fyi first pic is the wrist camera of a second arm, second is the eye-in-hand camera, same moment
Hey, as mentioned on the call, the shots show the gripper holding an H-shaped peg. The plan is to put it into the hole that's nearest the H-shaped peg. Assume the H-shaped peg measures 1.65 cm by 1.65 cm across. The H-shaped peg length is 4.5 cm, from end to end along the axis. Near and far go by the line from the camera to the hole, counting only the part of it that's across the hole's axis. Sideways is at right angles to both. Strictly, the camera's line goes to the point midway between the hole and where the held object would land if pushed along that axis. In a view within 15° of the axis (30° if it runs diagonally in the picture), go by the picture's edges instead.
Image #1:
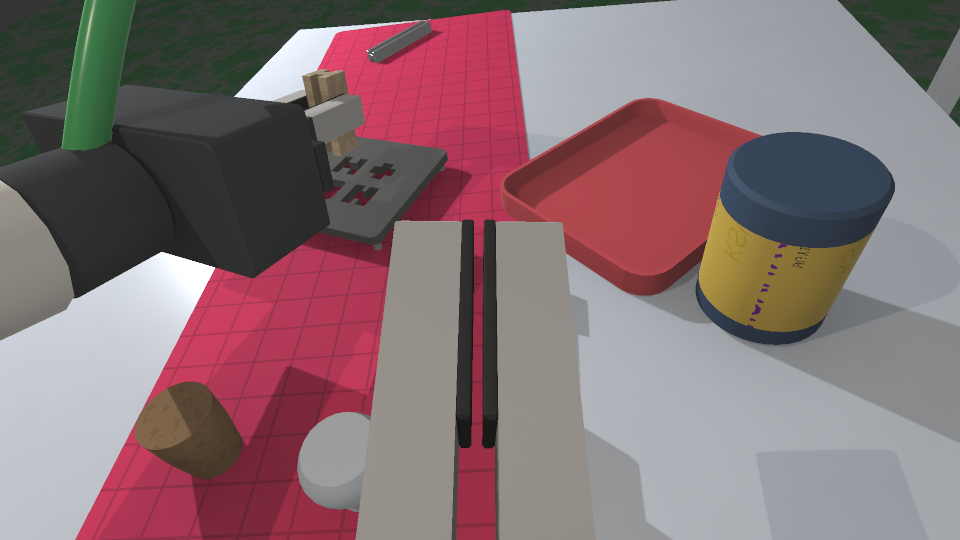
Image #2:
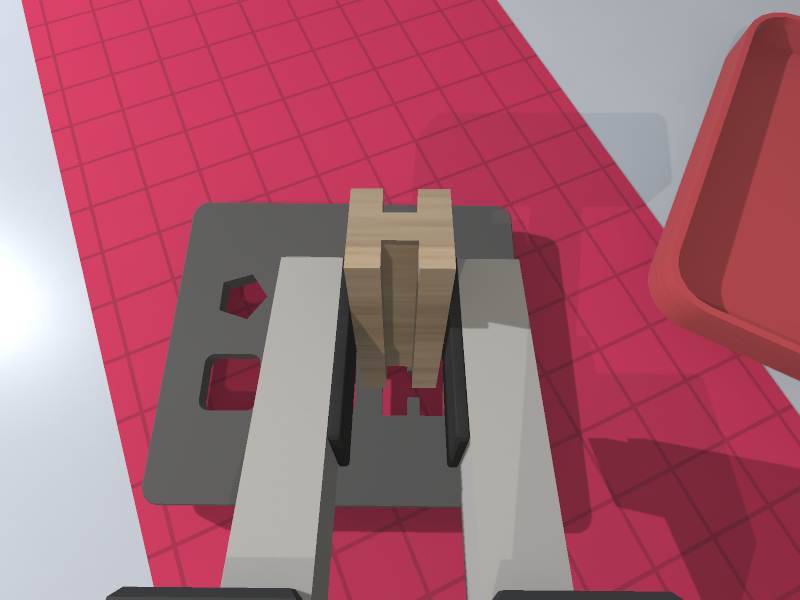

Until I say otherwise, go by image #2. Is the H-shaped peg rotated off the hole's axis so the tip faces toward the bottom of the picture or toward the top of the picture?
Down
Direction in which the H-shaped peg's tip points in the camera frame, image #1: [0.04, 0.83, 0.55]
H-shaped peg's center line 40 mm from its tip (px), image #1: (325, 81)
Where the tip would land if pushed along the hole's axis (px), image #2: (398, 382)

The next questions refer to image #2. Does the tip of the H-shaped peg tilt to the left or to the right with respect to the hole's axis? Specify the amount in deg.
0 deg
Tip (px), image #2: (399, 354)
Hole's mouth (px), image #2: (413, 383)

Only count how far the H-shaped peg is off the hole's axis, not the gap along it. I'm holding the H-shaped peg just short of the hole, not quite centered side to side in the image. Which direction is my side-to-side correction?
Rightward.

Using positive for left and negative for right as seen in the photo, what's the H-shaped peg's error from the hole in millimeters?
+4.6 mm
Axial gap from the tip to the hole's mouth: 33.2 mm
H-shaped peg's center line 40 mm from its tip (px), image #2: (400, 245)
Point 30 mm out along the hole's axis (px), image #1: (346, 155)
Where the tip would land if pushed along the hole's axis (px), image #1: (354, 193)

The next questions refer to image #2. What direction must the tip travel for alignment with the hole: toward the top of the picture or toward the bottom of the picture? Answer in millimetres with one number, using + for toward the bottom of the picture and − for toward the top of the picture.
0.3
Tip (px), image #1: (338, 149)
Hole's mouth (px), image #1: (360, 194)
